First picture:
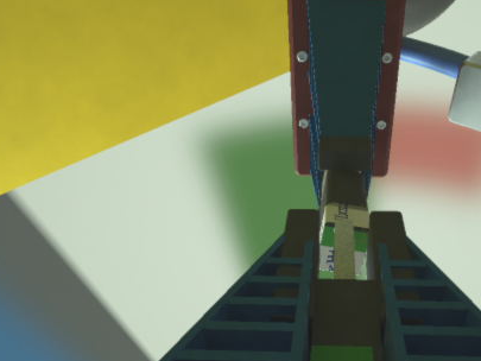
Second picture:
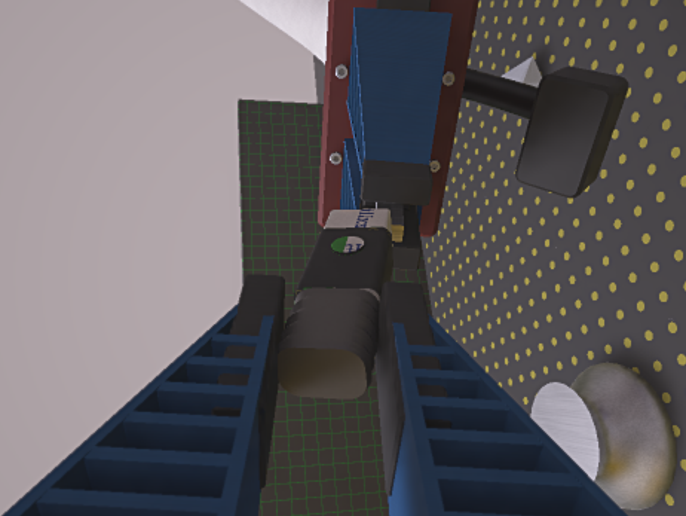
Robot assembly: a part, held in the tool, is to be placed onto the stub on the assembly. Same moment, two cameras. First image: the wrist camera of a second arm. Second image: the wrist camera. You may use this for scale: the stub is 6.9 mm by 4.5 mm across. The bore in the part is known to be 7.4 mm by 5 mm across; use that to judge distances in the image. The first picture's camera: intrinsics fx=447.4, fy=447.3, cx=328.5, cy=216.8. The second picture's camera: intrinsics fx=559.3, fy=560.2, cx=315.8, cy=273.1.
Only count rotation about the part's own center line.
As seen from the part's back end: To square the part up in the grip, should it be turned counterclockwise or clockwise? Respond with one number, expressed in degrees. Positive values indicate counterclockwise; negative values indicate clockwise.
-10
